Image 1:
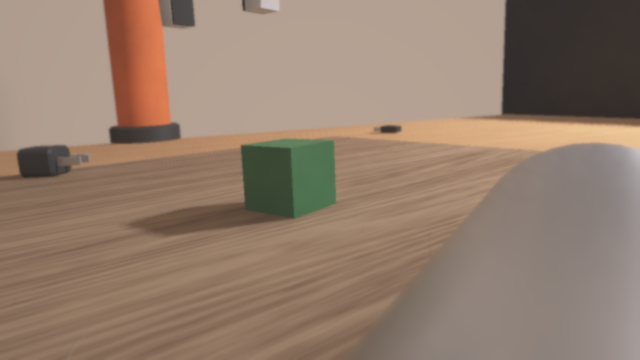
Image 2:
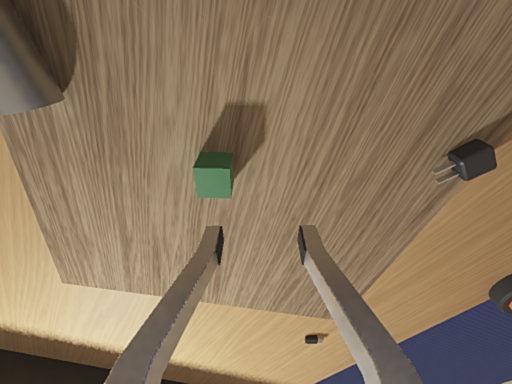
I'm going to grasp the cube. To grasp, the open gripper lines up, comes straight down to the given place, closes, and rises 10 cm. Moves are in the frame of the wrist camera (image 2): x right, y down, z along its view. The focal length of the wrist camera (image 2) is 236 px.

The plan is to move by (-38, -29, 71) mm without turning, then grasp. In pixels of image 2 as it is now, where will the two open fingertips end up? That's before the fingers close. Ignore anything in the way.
(193, 189) and (244, 189)

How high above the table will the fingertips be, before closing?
15 mm

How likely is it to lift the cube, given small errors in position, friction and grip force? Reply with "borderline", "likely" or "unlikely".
likely

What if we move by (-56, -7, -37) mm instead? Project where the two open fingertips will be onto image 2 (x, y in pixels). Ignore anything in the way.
(100, 232) and (198, 231)

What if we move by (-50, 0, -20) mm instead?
(131, 239) and (216, 238)
